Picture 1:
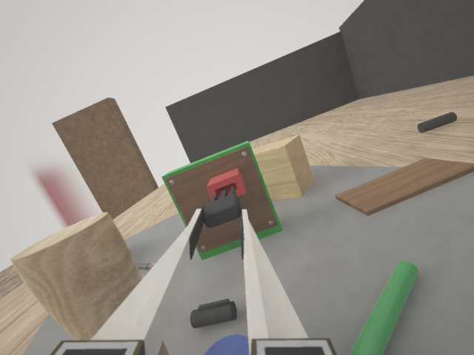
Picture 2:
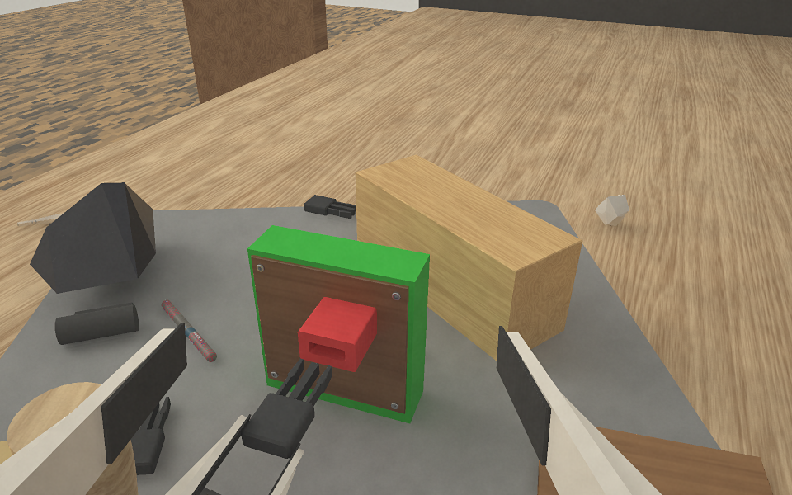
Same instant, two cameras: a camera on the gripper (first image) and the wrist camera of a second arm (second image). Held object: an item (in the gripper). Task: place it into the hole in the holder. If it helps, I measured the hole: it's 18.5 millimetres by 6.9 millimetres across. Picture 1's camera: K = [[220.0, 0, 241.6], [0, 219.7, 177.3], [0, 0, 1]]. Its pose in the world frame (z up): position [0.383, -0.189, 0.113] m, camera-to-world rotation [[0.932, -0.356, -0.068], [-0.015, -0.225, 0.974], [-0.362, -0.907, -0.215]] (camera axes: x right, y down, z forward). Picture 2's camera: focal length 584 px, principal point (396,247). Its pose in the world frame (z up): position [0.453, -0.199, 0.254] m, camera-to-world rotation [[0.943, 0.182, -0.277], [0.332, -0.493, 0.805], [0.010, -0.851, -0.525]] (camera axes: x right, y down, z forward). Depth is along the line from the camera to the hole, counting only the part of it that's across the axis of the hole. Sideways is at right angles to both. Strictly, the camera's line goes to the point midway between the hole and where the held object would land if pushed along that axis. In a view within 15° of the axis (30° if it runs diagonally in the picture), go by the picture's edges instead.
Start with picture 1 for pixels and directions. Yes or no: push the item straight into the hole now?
Yes. It's lined up and straight, so slide it straight in.

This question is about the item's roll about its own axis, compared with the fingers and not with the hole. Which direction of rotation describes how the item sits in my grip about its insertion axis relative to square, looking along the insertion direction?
Counterclockwise

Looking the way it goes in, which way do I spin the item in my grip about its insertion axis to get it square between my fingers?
Clockwise

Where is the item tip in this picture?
(225,193)

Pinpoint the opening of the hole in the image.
(226,189)

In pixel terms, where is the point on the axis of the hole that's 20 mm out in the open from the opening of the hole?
(225,197)

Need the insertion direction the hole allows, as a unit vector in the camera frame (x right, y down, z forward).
[-0.03, -0.22, 0.98]

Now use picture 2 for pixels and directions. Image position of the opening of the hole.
(326,351)

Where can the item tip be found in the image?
(316,367)

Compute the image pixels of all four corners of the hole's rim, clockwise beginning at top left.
(308,341), (344,350), (345,361), (309,352)

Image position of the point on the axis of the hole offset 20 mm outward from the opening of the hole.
(308,380)

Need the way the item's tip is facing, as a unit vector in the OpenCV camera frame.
[0.32, -0.49, 0.81]

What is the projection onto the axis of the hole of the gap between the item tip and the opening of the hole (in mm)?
11.3 mm

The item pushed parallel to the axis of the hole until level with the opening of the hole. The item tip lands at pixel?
(326,351)

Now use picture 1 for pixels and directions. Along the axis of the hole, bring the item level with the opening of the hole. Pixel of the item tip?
(225,189)
